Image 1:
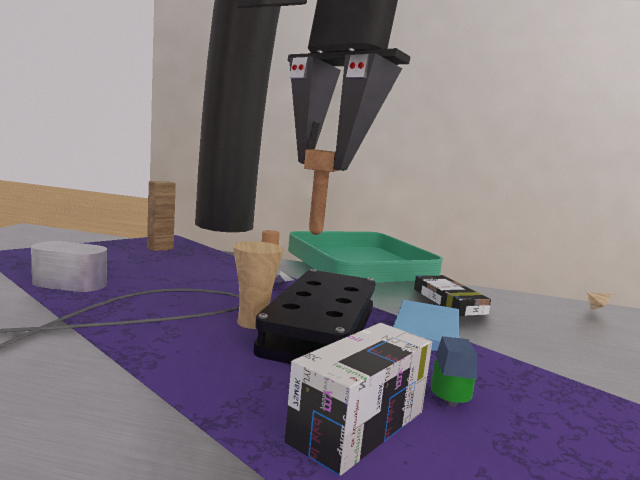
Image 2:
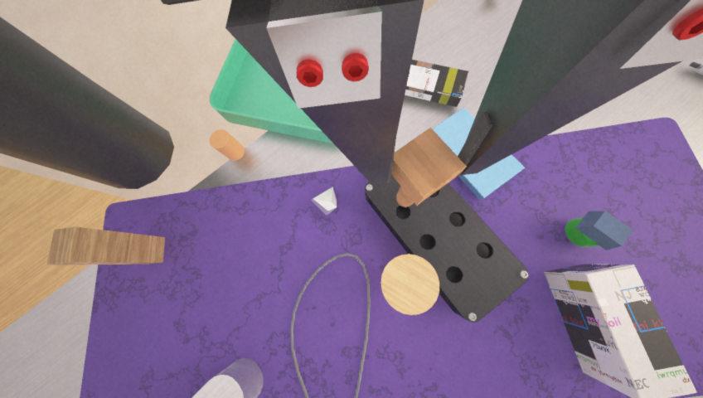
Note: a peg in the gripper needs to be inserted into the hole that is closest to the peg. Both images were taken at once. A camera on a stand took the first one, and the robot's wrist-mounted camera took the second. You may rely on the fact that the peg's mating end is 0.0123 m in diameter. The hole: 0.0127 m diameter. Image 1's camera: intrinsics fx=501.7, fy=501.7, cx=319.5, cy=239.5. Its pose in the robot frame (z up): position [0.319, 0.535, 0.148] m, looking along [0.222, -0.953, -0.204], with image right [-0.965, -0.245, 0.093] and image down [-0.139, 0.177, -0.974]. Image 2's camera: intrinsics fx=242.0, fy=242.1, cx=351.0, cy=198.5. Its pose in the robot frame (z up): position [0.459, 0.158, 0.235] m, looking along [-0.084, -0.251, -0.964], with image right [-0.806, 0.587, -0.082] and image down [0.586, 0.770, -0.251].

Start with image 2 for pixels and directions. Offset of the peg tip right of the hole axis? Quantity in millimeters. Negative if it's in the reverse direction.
-4
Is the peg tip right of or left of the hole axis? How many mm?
Left, 4 mm
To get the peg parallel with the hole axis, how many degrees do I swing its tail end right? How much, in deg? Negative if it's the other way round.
-1
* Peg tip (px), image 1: (315, 234)
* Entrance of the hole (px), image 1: (314, 282)
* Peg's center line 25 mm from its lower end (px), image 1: (318, 204)
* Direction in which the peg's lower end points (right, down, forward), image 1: [-0.10, 0.97, 0.22]
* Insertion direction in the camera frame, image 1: [-0.09, 0.97, 0.20]
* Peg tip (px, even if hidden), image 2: (404, 199)
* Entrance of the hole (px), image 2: (403, 211)
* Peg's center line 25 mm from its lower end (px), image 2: (410, 189)
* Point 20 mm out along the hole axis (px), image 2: (406, 206)
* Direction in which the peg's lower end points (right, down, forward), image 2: [0.07, 0.25, 0.97]
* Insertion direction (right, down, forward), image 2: [0.08, 0.25, 0.96]
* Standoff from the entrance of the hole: 41 mm
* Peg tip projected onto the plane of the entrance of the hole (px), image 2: (398, 211)
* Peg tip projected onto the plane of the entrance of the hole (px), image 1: (311, 281)
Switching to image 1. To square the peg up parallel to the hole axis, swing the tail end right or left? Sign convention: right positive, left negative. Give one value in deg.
0
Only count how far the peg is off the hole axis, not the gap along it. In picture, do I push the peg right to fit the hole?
Yes
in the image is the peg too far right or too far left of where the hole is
too far left
